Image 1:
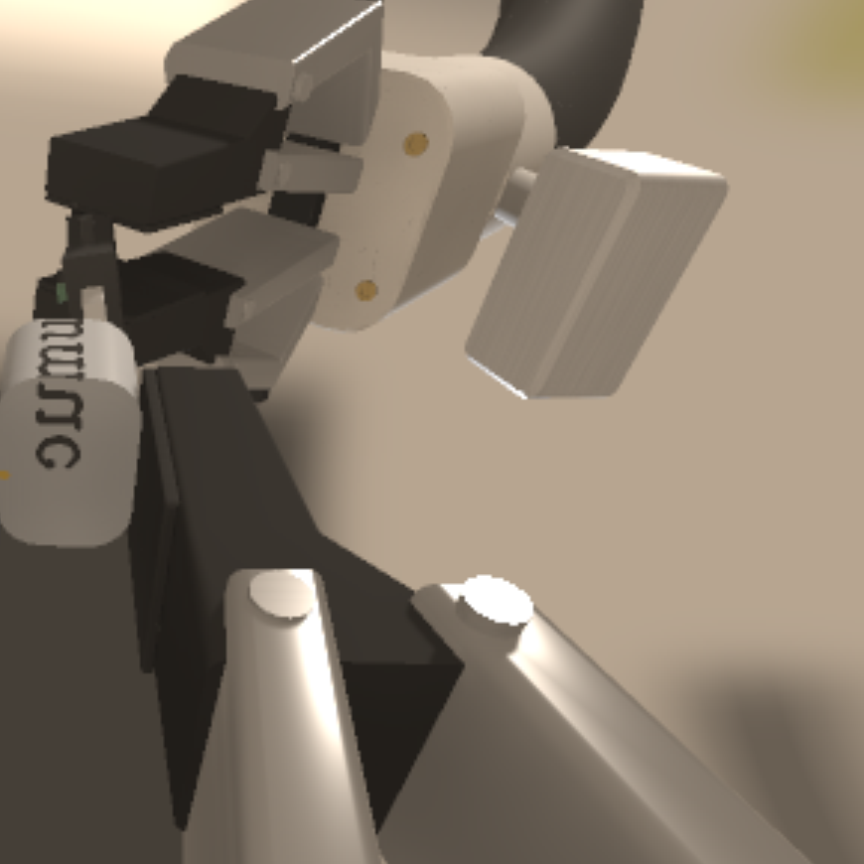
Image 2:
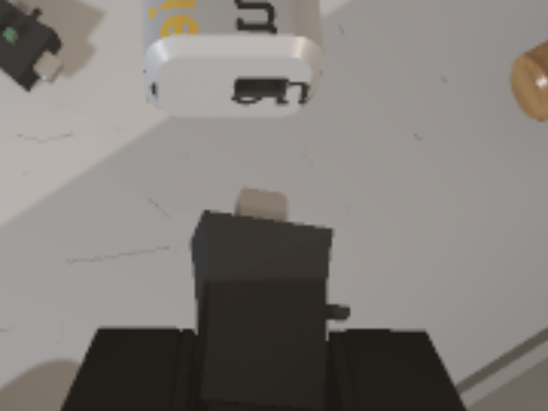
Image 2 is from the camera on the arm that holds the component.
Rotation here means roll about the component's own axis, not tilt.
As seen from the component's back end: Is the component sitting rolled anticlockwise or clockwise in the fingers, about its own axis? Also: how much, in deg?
15.0° clockwise
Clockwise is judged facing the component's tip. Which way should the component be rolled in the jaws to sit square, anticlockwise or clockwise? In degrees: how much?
15.0° clockwise
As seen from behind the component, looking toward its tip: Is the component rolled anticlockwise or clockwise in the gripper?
Clockwise
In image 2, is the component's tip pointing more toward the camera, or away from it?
Away
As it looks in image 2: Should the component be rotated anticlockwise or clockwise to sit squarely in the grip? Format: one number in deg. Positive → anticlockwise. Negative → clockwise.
15.0
